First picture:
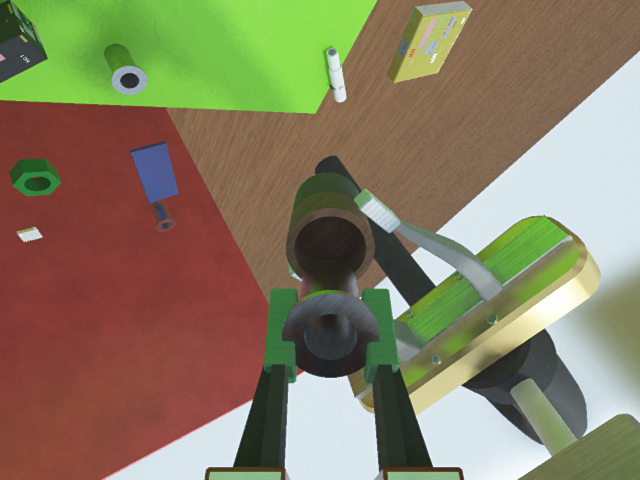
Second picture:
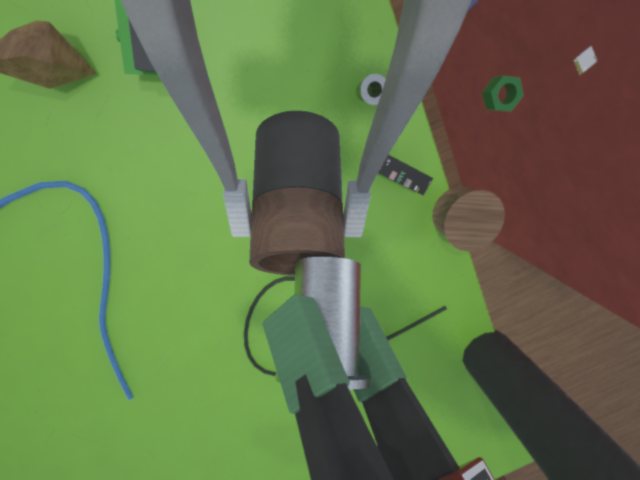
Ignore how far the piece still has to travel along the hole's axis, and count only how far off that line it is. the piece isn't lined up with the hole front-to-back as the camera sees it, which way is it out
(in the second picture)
forward, toward the camera

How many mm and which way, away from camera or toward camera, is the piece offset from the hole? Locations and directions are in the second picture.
7.9 mm toward the camera.

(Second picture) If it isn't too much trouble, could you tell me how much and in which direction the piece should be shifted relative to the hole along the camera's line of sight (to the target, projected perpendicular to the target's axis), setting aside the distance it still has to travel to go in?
7.9 mm away from the camera

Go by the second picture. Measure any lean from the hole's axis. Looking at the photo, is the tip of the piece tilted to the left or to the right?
To the right.

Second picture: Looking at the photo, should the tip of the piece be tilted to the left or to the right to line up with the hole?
To the left.

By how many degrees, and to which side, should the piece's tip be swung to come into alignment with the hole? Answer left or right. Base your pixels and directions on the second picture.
4 degrees, left

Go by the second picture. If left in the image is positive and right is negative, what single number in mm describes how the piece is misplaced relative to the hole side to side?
-9.7 mm

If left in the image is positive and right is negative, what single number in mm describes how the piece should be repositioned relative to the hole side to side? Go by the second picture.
+9.7 mm

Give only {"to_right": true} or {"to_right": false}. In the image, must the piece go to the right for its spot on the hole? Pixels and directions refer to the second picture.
{"to_right": false}

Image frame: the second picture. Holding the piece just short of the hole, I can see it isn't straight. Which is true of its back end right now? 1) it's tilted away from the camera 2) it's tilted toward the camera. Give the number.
1
